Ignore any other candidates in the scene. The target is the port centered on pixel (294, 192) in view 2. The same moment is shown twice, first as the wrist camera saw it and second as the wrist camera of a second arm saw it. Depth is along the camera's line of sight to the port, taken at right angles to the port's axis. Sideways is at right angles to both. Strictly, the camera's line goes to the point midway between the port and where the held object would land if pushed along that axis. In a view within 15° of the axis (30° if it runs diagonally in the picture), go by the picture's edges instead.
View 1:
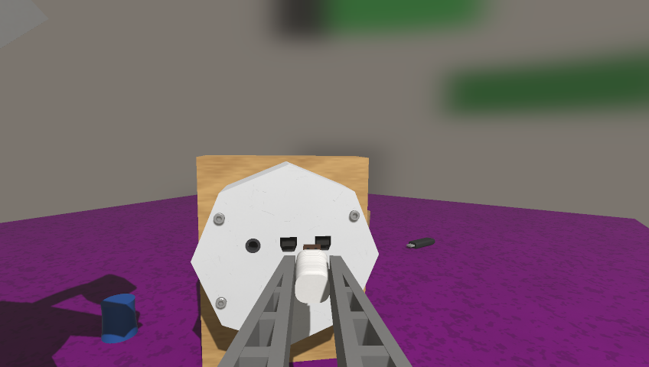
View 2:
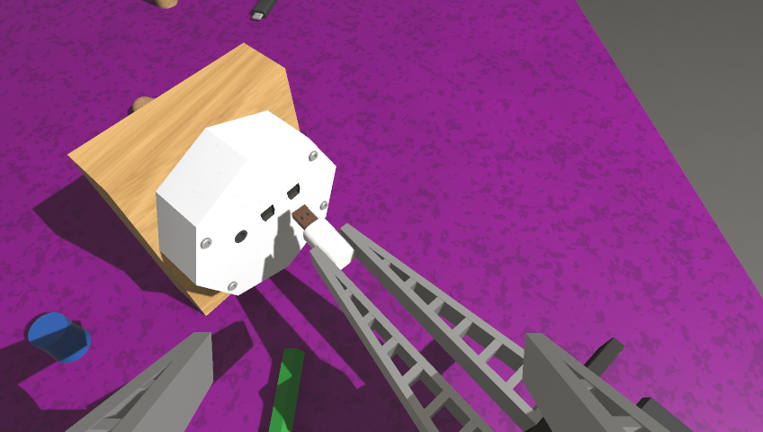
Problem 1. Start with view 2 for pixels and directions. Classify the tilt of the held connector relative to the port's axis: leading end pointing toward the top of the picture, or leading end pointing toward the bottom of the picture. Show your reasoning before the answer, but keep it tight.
Leading end at (298, 212)
30 mm back along its center line: (337, 253)
If it were straight, that would be at (342, 246)
The difference has a component of 8.6 px toward the bottom of the picture
At about 2.13 px/mm, that's 8.6 / 2.13 = 4.0 mm
Its back end leans asin(4.0 / 30) = 8° that way, so its leading end points toward the top of the picture
Answer: Up
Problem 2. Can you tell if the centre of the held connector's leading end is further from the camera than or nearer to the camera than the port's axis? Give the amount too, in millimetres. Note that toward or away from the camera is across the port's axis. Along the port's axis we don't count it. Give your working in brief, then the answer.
View 2: leading end at (298, 212), port at (294, 192)
View 1: leading end at (311, 251), port at (322, 243)
Let g be the gap along the axis, d the offset away from view 2's camera, and s the offset downward in view 2
s ≈ 6.7 mm
In view 2 it looks 7.9 mm out along the axis: 0.84 g + 0.54 d - 0.01 s = 7.9
In view 1 it looks 0.7 mm out along the axis: 0.33 g + 0.94 d - 0.11 s = 0.7
Solving: g = 11.0 mm, d = -2.3 mm
Answer: Nearer, 2.3 mm
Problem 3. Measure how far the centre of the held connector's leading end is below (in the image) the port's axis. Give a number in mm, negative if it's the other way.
6.7
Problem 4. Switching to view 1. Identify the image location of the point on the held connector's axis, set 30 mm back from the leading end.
(312, 281)
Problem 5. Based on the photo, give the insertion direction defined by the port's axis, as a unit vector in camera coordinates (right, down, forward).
[-0.16, -0.11, 0.98]
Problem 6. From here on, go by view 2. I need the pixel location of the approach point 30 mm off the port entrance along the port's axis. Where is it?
(336, 223)
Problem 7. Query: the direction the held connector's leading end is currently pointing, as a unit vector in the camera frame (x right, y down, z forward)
[-0.67, -0.64, 0.37]
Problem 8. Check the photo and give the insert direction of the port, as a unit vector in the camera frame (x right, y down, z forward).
[-0.75, -0.53, 0.38]
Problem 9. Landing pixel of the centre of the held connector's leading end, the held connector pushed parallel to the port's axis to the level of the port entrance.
(283, 201)
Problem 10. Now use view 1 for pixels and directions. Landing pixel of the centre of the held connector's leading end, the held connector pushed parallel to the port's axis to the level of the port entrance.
(309, 244)
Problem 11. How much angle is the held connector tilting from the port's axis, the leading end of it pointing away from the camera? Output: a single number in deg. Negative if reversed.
-1
